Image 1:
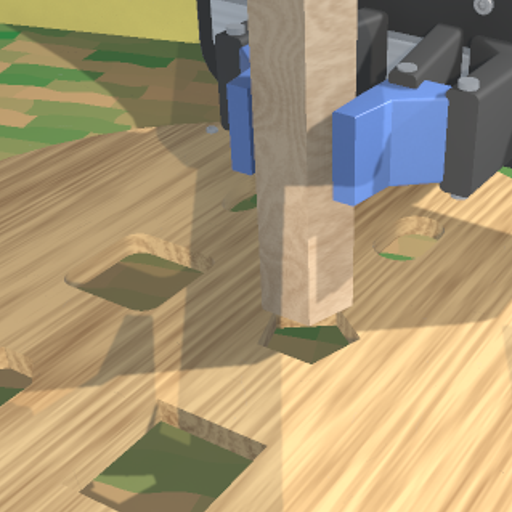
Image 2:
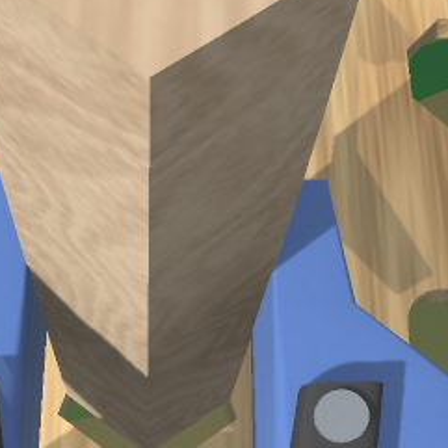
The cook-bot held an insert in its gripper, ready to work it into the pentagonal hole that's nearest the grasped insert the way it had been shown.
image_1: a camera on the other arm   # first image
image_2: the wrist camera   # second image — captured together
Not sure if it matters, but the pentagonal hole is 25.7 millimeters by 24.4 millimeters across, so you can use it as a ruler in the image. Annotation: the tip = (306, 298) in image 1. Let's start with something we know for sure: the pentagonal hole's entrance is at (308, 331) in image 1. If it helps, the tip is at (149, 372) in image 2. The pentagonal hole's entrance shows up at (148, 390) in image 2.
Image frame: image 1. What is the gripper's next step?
It's lined up and straight, so guide it straight in.
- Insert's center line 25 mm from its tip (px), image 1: (305, 209)
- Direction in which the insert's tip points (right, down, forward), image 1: [-0.05, 0.83, 0.56]
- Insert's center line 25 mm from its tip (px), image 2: (149, 322)
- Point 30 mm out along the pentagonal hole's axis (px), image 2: (149, 335)
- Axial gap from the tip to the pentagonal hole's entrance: 10.1 mm
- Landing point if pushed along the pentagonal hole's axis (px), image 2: (148, 388)
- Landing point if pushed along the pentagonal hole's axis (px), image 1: (307, 331)
